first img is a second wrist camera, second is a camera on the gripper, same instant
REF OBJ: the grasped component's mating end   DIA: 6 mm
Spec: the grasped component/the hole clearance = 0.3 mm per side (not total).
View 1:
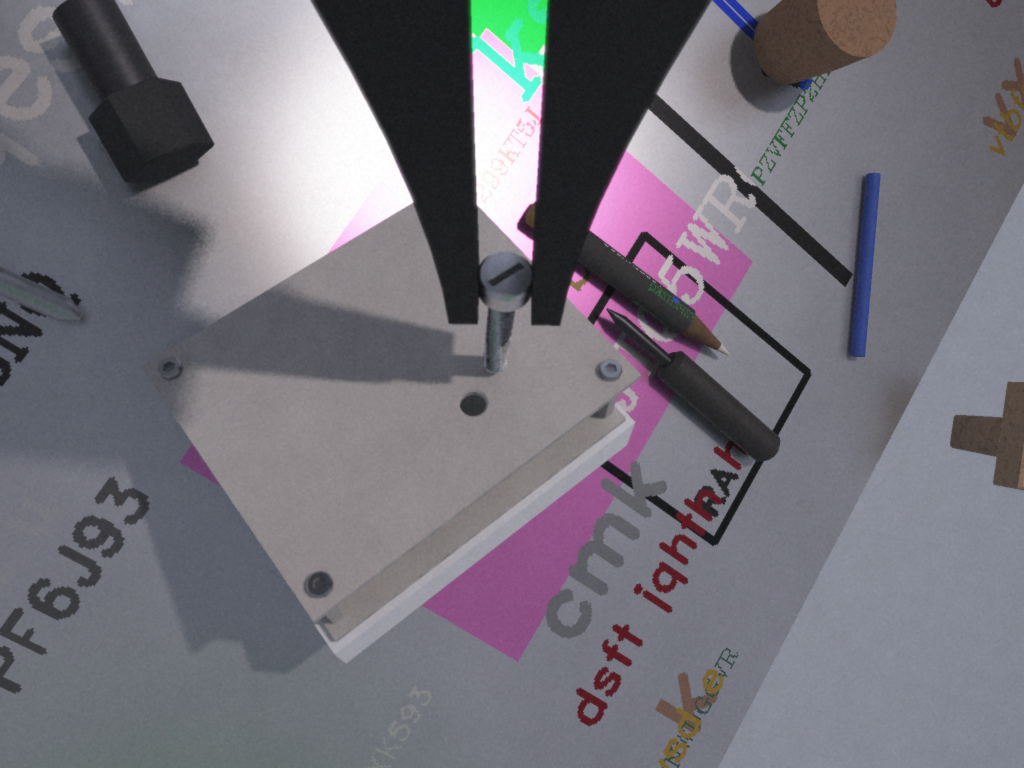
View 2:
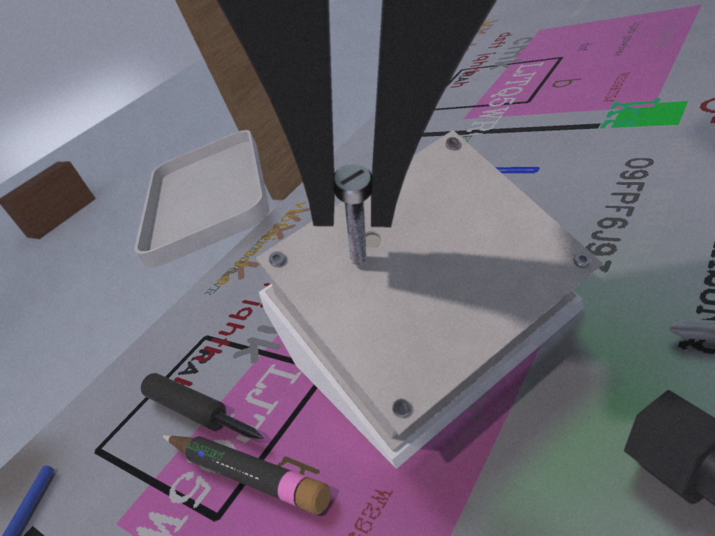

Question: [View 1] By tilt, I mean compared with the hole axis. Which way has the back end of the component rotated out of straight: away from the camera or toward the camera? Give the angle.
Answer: Toward the camera, 4°
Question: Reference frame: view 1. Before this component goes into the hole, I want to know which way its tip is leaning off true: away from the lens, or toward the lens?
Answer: Away from the lens
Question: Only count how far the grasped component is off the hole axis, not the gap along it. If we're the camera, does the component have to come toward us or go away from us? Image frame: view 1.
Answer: toward us
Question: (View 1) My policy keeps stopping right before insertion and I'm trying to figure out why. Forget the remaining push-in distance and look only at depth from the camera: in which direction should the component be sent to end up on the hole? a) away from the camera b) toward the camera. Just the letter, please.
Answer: b
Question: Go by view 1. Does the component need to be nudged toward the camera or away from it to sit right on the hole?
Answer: Toward it
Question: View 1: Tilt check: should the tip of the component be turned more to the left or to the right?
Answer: right
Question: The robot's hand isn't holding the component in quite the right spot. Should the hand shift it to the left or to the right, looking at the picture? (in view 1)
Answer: It should shift it to the left.
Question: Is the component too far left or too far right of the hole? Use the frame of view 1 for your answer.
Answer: right
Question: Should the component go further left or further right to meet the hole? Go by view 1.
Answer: left
